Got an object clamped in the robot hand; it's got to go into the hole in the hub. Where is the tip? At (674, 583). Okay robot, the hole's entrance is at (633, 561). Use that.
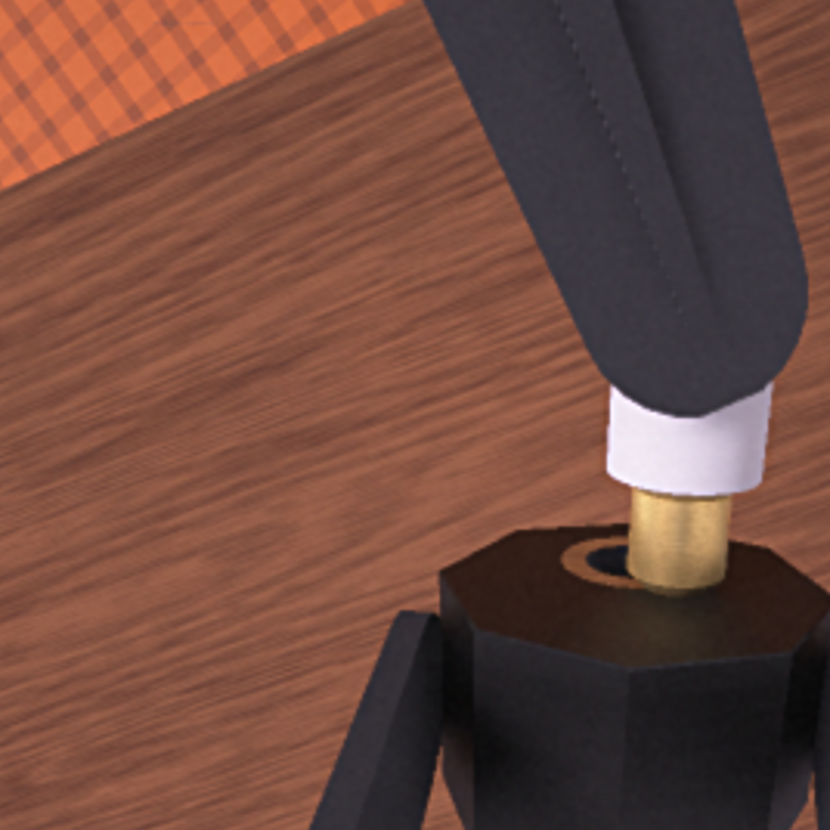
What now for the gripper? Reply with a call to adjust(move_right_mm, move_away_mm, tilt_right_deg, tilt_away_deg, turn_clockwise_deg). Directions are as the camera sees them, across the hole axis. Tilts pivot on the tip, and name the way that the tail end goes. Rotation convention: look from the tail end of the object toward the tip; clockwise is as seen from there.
adjust(-5.4, 7.3, 0, 0, 0)
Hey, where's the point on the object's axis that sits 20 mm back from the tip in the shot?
(688, 421)
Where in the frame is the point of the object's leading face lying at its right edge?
(708, 586)
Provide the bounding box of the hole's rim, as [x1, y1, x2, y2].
[585, 545, 682, 579]
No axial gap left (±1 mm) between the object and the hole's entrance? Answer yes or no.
Yes
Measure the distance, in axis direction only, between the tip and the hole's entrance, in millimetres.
0 mm
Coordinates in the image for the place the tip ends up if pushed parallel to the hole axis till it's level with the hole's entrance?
(674, 585)
